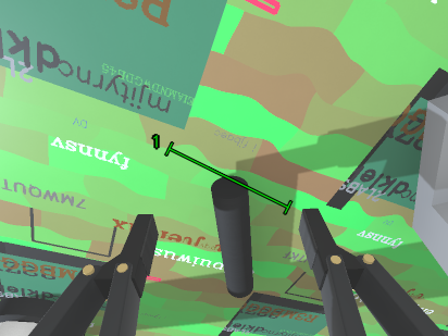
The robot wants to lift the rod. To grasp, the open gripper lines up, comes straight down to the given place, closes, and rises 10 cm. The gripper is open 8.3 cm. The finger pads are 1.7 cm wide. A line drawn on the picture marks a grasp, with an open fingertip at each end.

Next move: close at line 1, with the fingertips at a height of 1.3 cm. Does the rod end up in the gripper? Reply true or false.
false
